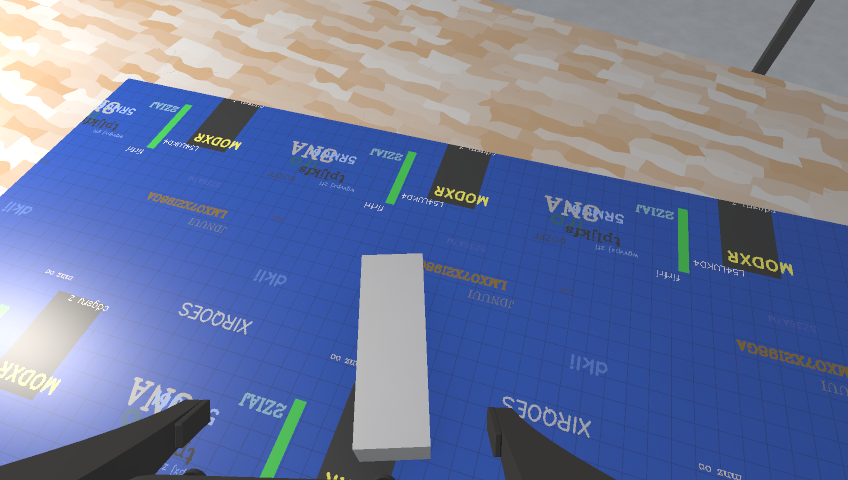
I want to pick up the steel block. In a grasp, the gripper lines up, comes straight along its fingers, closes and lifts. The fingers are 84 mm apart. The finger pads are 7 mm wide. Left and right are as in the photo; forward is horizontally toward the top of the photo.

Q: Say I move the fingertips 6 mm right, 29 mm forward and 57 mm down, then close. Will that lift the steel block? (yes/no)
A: yes

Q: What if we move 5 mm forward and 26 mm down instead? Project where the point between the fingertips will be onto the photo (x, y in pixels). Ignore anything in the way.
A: [359, 418]
